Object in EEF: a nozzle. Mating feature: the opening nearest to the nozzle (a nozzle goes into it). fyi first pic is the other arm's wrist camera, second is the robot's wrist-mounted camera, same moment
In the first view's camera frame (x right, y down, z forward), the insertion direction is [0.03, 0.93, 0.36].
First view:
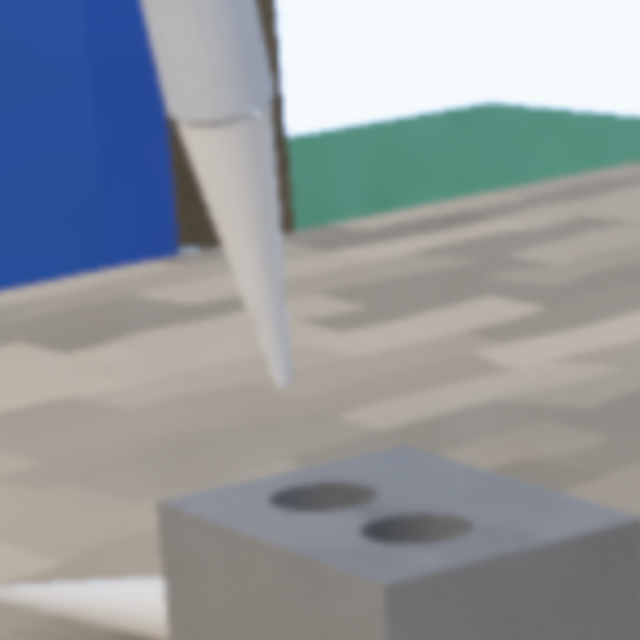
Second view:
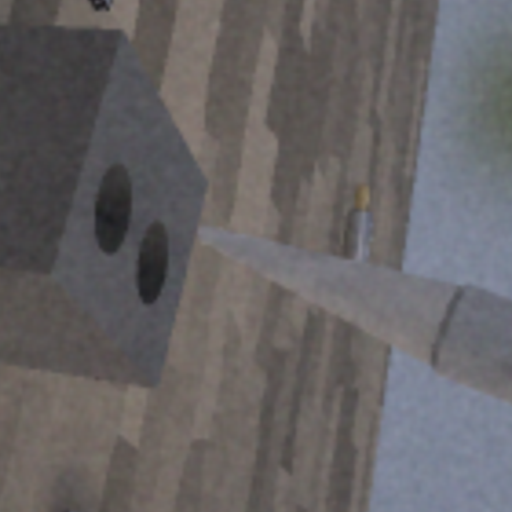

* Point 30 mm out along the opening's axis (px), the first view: (304, 241)
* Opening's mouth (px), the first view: (322, 496)
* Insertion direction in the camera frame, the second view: [-0.93, -0.08, 0.37]
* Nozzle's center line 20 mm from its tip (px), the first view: (247, 221)
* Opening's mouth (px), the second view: (113, 208)
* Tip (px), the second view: (200, 232)
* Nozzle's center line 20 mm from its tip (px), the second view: (343, 287)
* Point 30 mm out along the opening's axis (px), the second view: (329, 232)
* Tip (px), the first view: (284, 383)
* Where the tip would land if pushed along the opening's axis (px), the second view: (103, 221)

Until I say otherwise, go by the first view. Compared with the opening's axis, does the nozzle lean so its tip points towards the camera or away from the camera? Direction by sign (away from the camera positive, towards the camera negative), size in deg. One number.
11.7

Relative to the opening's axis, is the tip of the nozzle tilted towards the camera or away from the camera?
Away

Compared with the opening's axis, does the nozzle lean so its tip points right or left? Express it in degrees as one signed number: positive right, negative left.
7.5
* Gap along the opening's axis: 13.8 mm
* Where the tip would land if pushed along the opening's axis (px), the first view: (292, 498)

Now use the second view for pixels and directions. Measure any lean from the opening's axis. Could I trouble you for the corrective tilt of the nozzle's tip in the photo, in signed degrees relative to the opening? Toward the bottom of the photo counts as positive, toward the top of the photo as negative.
+13.8°

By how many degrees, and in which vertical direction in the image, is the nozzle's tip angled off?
13.8° up
